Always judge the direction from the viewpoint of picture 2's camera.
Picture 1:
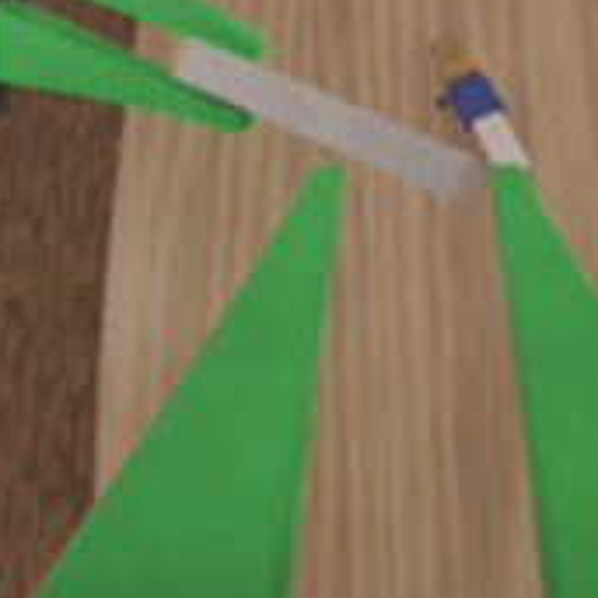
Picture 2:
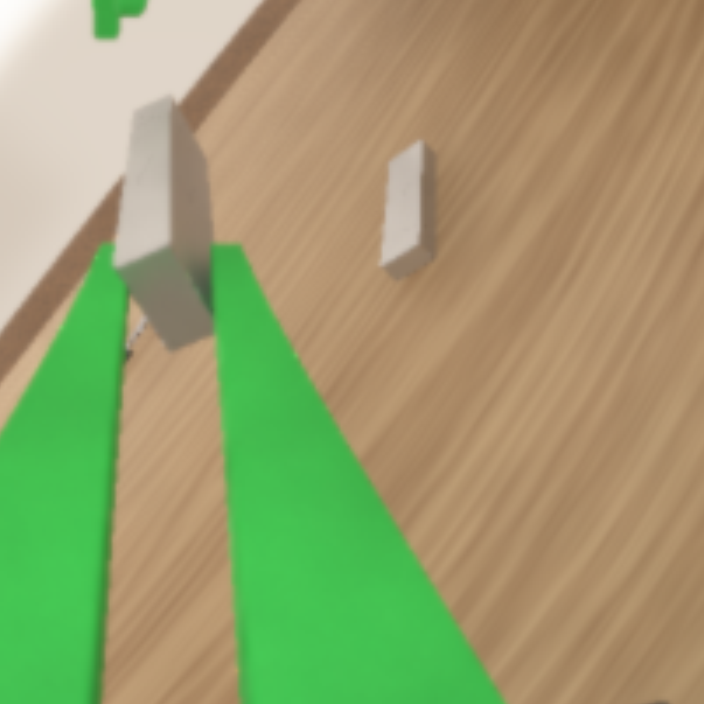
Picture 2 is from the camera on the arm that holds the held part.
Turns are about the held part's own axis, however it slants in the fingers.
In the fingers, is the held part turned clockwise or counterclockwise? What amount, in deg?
Counterclockwise, 27.3°

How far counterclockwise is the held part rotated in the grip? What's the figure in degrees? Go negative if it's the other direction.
+27.3
